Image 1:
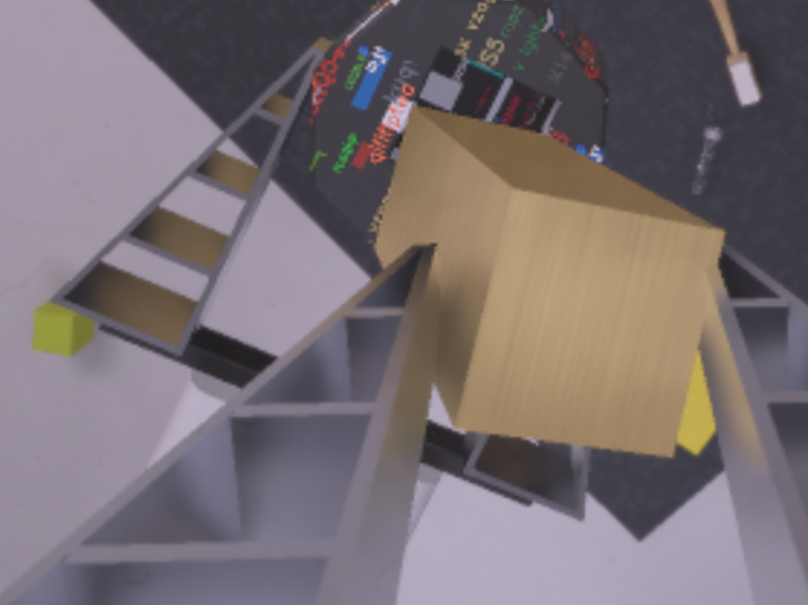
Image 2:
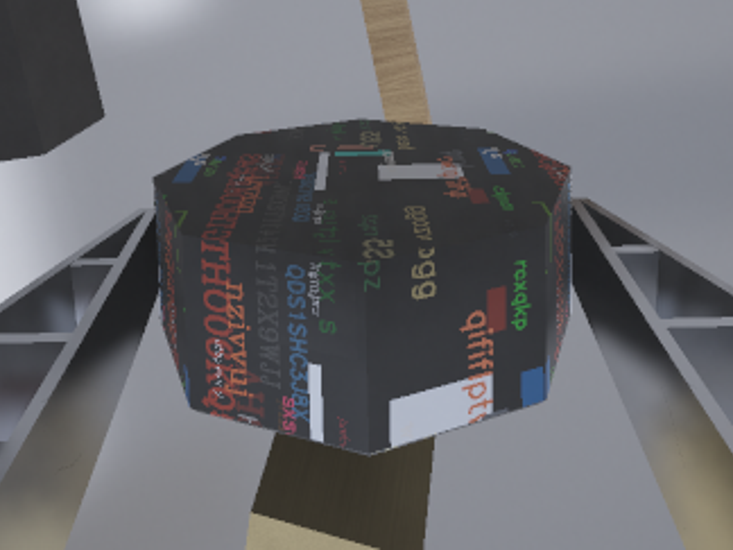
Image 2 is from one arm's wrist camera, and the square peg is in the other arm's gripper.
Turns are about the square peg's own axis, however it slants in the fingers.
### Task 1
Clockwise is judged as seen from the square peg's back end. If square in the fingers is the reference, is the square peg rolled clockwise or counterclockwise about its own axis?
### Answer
Clockwise

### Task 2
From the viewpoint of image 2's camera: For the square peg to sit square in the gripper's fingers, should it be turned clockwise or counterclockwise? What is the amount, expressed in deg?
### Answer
Clockwise, 16 deg

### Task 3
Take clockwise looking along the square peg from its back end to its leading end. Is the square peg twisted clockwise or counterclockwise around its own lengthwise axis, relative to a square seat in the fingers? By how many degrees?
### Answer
Clockwise, 16 deg

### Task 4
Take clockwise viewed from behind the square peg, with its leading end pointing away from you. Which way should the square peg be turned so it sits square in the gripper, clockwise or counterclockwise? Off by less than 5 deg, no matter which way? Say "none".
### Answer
Counterclockwise
